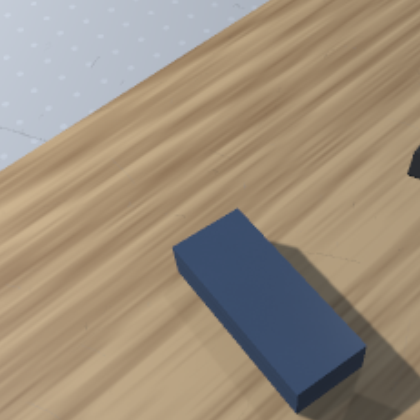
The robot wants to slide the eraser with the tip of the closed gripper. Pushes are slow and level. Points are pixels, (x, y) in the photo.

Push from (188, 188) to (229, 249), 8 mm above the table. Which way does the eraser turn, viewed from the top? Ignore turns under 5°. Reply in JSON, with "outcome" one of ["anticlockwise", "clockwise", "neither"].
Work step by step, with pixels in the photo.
In the photo, it goes mostly down.
The center of mass is at (265, 305).
The push's line passes through the center of mass.
Pushing down, through the center of mass, slides it with almost no turn.
Answer: {"outcome": "neither"}
